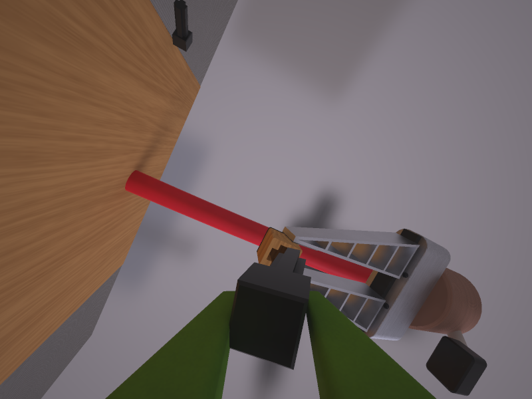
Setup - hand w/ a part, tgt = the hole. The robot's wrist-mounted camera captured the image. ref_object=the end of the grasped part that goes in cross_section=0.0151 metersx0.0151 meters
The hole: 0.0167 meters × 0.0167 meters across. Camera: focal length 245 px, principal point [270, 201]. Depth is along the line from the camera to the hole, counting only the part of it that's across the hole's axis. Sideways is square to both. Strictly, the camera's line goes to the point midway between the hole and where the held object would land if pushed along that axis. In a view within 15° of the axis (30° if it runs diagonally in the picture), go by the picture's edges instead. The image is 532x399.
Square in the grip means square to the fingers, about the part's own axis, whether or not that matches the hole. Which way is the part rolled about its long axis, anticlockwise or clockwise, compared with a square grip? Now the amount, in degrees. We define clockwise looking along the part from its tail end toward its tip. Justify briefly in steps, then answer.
Across its tip, its midline runs from [278, 258] to [304, 265]
Square in the fingers, that would run from [277, 261] to [305, 262]
So it's rolled about 11° clockwise
Answer: 11 degrees clockwise
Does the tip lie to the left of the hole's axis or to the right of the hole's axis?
right
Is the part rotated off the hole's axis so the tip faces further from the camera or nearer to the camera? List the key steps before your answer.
Tip at [291, 262]
50 mm back along its center line: [274, 301]
If it were straight, that would be at [320, 324]
The difference has a component of 33.1 px nearer to the camera
At about 2.47 px/mm, that's 33.1 / 2.47 = 13.4 mm
Its tail end leans asin(13.4 / 50) = 16° that way, so its tip points further from the camera
Answer: further
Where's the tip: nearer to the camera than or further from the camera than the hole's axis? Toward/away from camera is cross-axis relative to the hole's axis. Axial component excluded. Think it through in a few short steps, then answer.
Tip at [291, 262], hole at [280, 258]
Gap along the axis ≈ 21.9 mm
Pushed straight in, it lands at [284, 246]
Its miss has a component of 9.3 px nearer to the camera
Scale that way ≈ 1.45 px/mm
Offset = 9.3 / 1.45 = 6.4 mm
Answer: nearer
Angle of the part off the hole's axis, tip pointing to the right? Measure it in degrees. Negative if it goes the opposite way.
13
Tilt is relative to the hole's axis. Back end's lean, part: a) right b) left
b
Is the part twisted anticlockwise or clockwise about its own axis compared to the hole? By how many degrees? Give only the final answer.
16 degrees anticlockwise
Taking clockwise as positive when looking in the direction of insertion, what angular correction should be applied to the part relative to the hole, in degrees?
16°
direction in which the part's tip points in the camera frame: [0.20, -0.03, 0.98]
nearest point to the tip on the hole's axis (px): [287, 275]
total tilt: 21 degrees
